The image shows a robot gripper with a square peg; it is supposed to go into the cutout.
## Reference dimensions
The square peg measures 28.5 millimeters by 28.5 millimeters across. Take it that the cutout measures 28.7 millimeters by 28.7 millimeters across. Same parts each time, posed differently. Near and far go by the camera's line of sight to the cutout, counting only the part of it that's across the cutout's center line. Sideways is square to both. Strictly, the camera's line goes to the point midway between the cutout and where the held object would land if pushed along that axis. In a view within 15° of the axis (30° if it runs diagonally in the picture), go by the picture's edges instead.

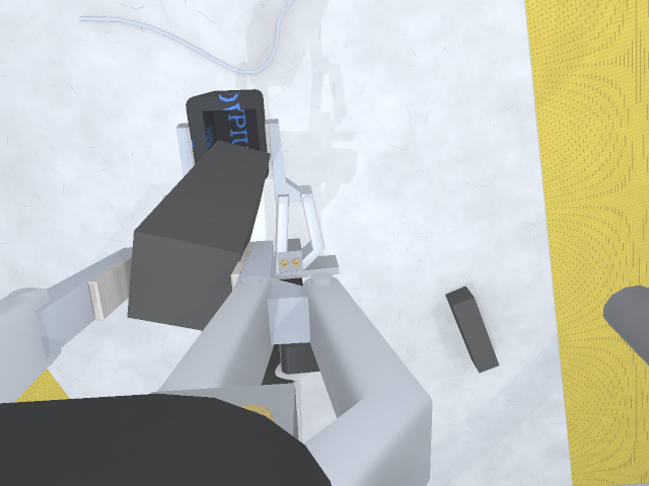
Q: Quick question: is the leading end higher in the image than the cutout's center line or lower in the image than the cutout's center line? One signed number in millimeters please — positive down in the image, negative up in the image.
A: 17.4

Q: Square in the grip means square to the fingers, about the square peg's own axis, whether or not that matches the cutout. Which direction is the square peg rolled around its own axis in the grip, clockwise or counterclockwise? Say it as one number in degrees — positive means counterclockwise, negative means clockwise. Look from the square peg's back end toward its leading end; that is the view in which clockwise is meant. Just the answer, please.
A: -16.9

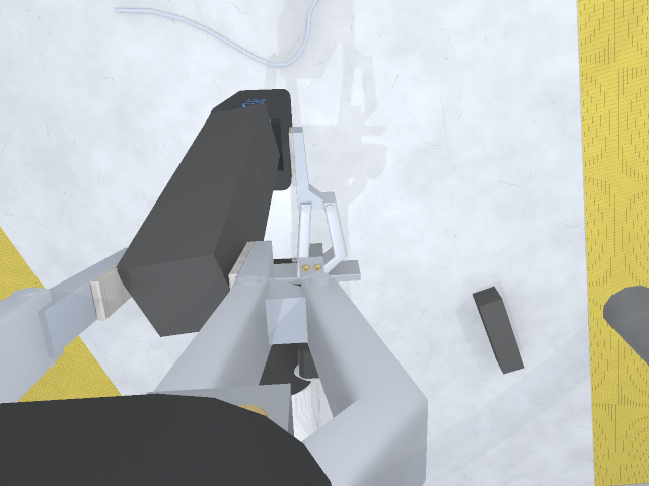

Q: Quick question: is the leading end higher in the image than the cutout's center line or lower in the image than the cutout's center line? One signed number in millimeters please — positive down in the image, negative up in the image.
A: -8.1

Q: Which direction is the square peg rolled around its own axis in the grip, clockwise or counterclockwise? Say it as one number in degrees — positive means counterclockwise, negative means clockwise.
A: 10.4

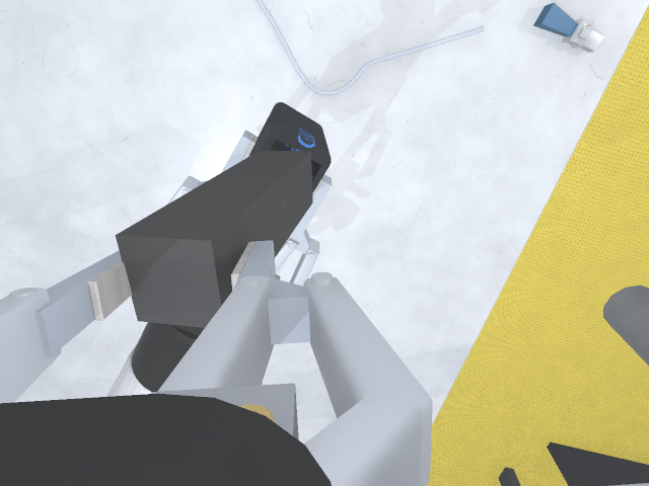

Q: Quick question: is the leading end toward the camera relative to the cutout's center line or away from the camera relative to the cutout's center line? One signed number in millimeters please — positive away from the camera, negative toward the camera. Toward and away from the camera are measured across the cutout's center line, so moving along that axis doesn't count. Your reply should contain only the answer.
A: 0.0

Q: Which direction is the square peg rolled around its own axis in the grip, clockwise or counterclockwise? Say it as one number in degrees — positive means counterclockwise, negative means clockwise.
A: -0.2

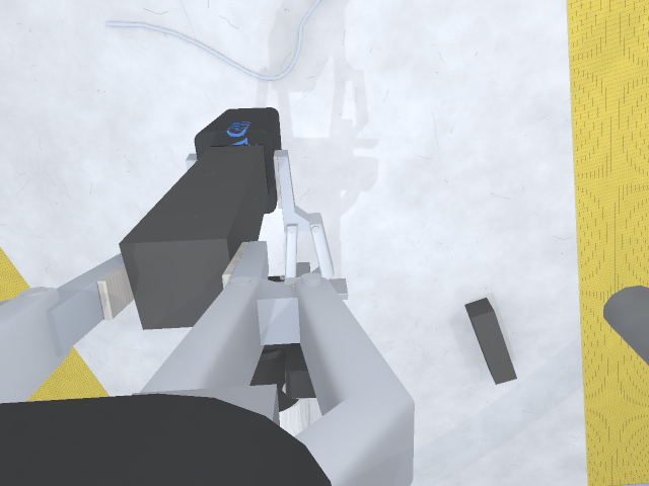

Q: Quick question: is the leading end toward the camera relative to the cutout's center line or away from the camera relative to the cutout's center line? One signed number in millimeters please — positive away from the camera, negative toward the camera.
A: 0.0

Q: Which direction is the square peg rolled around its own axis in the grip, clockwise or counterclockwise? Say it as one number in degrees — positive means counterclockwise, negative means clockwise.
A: 0.0

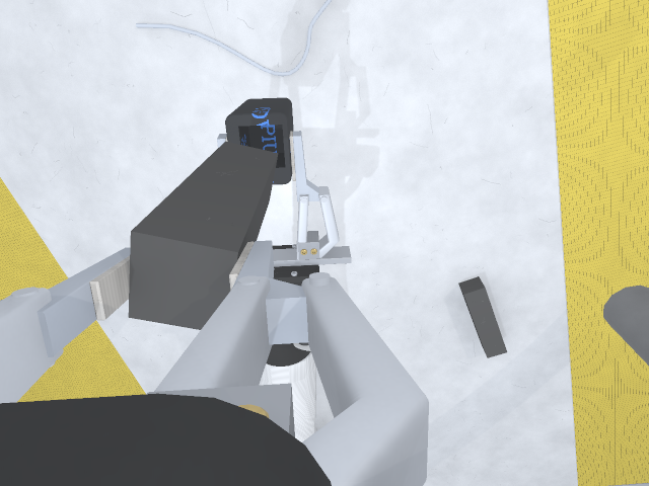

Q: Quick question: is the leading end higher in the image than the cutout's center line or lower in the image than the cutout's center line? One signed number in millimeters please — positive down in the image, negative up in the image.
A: 2.1

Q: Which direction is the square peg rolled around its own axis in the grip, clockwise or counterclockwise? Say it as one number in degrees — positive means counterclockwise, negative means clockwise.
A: -14.8

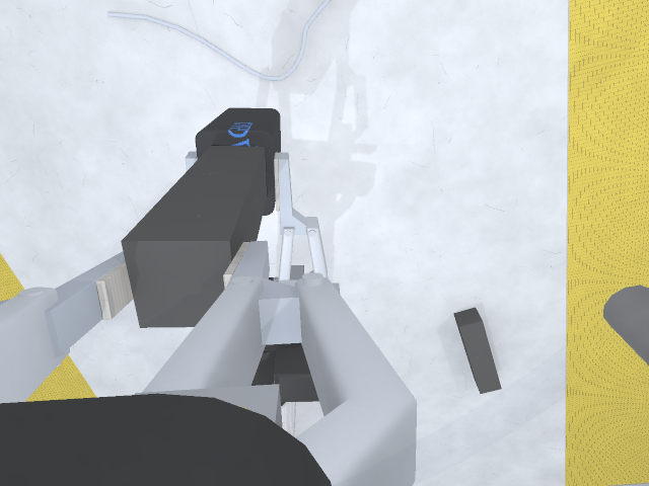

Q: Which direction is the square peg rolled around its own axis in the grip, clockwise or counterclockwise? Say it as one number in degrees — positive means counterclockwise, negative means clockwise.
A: -3.1

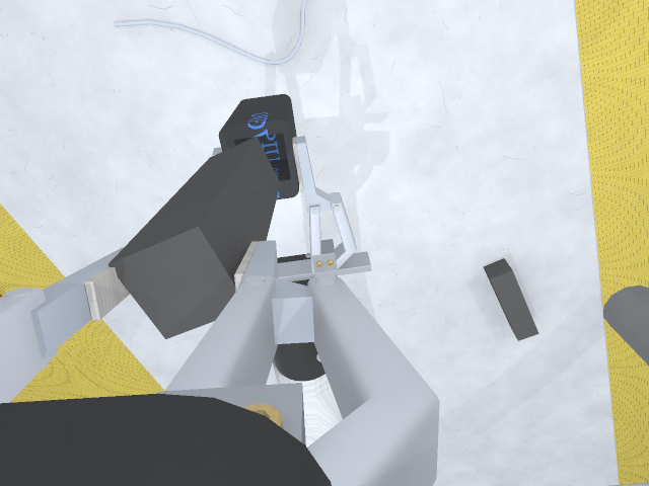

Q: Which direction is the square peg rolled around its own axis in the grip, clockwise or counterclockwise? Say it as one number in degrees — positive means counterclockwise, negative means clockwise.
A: 21.5

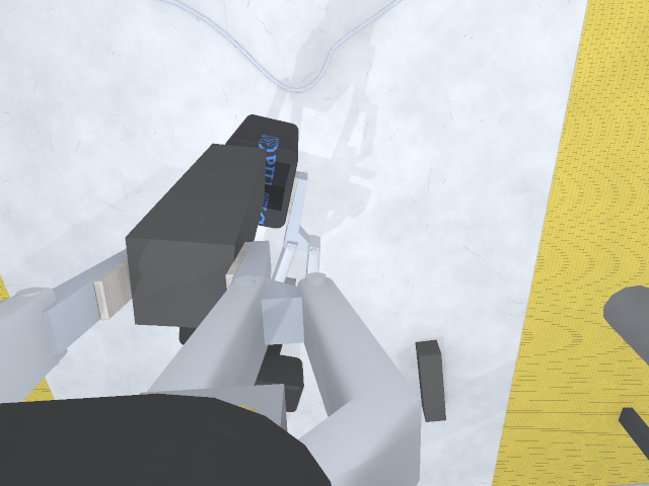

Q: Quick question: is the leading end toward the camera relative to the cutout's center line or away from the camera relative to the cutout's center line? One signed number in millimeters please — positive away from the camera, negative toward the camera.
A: -3.2

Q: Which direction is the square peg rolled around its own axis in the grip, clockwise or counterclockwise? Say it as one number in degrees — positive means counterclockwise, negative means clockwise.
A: -8.0
